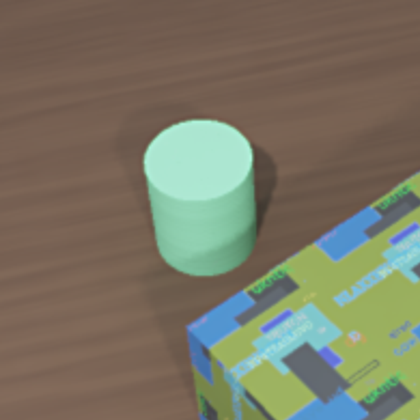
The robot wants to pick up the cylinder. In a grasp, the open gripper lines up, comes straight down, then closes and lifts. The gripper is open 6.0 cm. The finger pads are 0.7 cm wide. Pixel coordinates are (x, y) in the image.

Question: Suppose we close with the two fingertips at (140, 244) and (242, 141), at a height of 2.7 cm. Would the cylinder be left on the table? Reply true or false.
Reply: false
